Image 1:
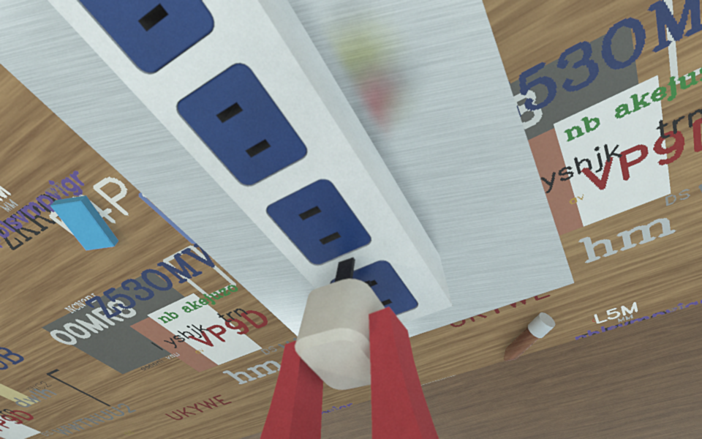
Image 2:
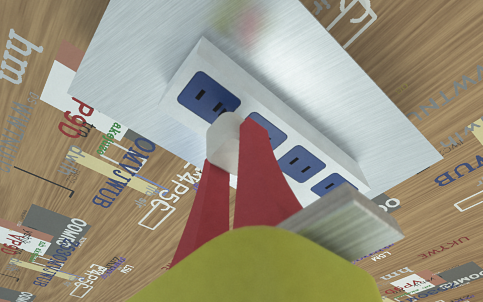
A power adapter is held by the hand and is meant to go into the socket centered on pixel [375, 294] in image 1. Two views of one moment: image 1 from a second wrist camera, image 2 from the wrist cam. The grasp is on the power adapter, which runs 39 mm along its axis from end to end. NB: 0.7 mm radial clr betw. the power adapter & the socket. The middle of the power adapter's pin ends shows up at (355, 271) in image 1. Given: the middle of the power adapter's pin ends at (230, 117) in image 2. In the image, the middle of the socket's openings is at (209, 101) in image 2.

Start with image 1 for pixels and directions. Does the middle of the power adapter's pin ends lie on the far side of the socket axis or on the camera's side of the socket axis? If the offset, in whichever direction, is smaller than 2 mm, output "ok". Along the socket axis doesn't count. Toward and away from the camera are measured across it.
camera's side
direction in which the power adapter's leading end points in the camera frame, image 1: [0.11, -0.59, 0.80]
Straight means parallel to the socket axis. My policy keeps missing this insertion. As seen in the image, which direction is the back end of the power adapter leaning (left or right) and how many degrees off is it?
Left, 6 degrees
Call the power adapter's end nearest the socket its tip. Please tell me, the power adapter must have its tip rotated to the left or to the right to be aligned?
To the left.
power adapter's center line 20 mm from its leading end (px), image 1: (349, 314)
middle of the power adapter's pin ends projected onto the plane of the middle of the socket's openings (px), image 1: (355, 269)
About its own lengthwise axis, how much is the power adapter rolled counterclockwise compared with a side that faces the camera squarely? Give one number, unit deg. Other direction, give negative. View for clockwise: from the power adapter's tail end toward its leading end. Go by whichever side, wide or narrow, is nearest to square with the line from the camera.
35
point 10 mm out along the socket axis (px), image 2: (207, 109)
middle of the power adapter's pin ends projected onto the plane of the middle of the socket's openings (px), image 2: (230, 116)
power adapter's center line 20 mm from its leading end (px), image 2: (232, 136)
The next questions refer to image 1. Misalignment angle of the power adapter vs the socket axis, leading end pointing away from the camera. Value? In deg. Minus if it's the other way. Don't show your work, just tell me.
1
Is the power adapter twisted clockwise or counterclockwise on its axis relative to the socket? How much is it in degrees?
1° clockwise
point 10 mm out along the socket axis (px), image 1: (376, 315)
